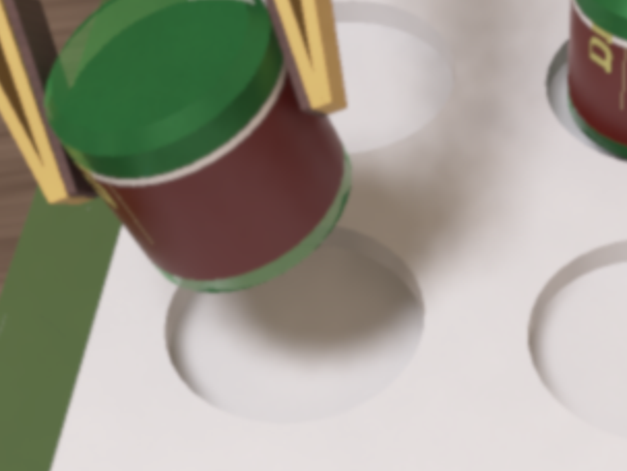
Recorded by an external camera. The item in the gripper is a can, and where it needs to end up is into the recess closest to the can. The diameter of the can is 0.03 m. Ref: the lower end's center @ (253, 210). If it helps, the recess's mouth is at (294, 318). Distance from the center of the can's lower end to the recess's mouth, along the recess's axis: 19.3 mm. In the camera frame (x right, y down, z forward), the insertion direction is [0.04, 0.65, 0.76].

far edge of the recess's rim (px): (278, 224)
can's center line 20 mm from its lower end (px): (189, 112)
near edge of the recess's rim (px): (312, 420)
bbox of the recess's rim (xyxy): [164, 223, 424, 423]
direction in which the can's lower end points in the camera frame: [0.33, 0.58, 0.75]
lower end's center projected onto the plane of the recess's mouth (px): (268, 303)
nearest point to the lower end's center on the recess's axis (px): (280, 225)
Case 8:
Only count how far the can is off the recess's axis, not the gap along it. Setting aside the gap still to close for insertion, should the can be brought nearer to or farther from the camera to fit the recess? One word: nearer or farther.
nearer
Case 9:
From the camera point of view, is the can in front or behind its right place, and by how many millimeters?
Behind, 3 mm
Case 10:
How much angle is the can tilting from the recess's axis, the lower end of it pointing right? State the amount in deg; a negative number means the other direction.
17
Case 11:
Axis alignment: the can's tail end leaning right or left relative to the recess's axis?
left
